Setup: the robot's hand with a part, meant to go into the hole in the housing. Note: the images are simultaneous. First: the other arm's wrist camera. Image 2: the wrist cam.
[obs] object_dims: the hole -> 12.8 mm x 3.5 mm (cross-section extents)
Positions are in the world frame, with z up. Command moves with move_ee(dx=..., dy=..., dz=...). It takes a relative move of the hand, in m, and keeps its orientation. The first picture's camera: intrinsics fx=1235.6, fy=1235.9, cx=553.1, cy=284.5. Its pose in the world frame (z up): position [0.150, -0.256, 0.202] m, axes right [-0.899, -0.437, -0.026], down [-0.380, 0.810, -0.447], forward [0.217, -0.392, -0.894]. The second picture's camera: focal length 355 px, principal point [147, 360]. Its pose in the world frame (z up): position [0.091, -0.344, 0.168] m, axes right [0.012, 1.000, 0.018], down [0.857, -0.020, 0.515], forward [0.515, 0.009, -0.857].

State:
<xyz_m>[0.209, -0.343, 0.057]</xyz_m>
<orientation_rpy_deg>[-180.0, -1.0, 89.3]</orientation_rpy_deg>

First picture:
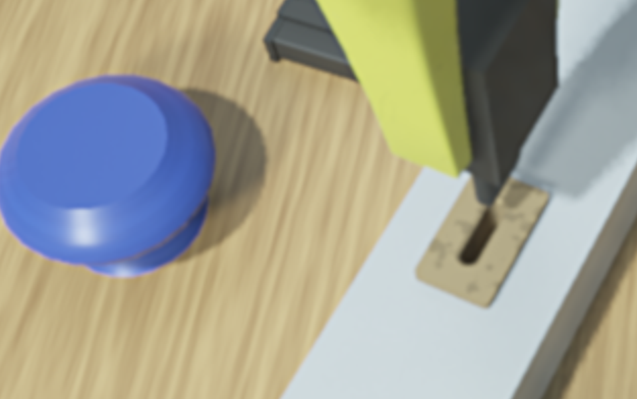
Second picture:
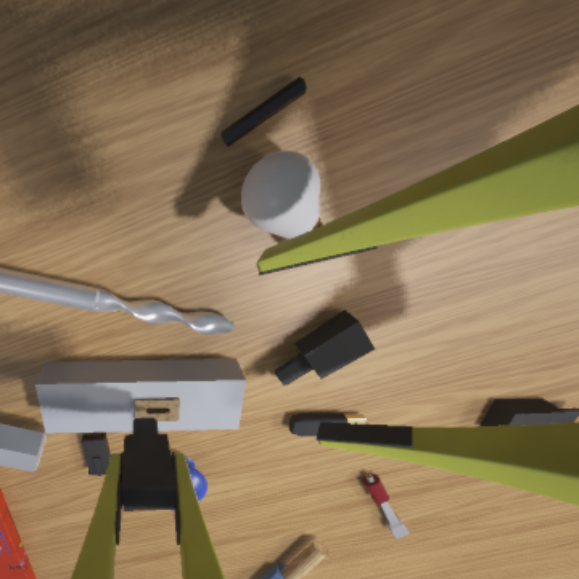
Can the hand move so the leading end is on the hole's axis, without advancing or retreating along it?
move_ee(dx=0.000, dy=0.007, dz=0.000)
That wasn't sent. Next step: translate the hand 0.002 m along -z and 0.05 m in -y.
move_ee(dx=0.000, dy=-0.050, dz=-0.002)
